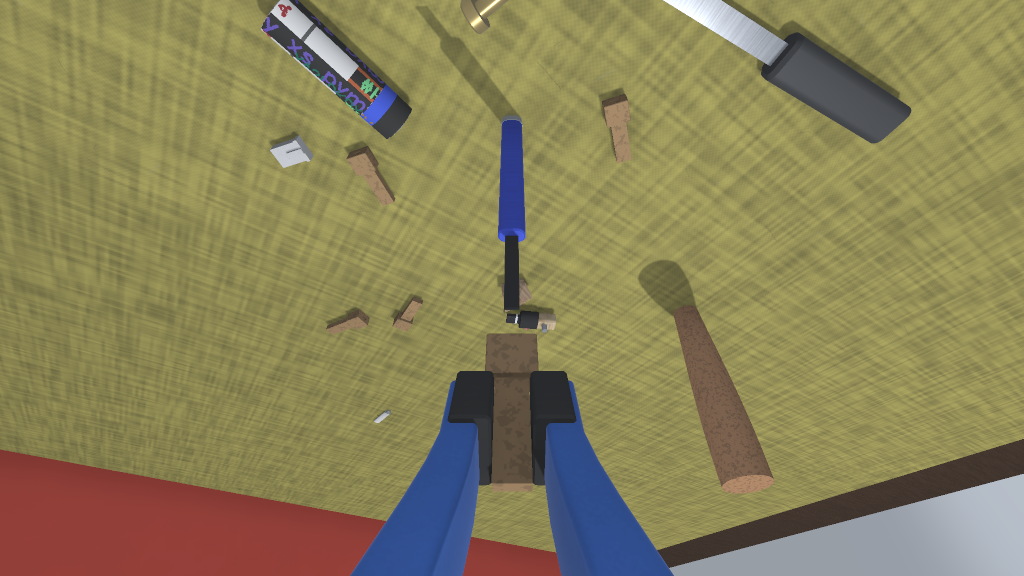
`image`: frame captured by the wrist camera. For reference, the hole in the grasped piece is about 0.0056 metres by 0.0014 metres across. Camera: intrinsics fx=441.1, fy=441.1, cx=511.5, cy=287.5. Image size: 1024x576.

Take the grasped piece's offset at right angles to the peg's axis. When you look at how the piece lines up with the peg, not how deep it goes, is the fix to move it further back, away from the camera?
Yes
